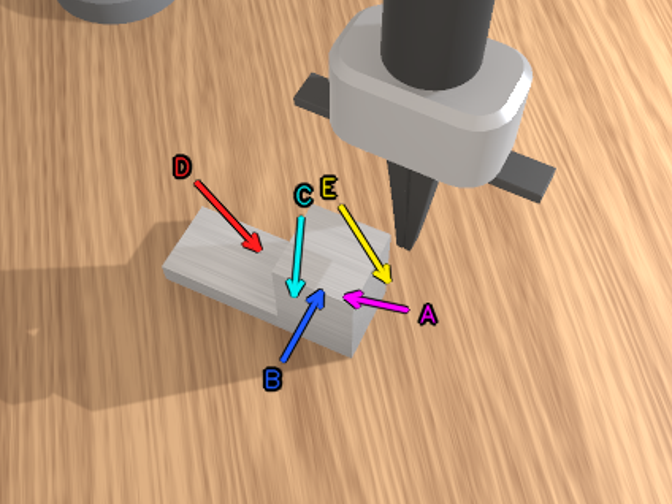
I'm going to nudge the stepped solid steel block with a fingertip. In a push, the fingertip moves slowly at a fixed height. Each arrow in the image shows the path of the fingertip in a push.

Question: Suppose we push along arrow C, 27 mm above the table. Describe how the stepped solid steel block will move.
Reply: It slides along with almost no turn.
